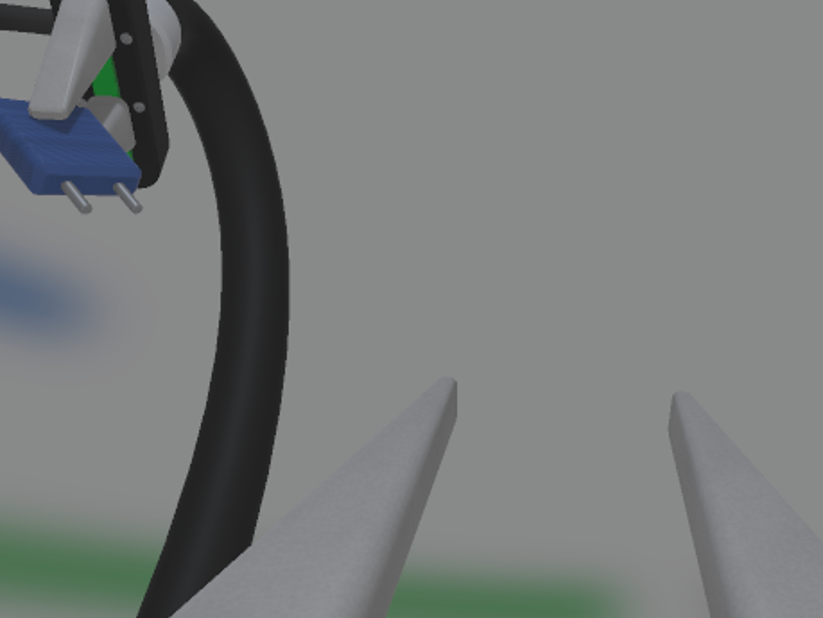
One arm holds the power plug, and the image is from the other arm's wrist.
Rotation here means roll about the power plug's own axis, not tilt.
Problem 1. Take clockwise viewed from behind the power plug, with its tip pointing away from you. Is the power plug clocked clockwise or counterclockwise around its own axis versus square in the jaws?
Counterclockwise
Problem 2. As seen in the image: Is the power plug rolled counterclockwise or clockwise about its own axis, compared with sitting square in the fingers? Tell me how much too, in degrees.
18° clockwise
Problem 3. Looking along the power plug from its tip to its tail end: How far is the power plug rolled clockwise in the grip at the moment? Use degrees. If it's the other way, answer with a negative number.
18
